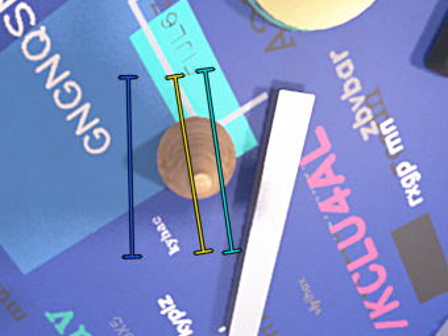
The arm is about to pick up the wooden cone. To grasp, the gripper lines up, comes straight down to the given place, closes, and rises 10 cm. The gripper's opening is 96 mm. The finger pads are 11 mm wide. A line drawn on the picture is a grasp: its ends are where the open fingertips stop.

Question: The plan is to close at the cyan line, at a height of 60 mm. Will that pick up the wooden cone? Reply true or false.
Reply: false
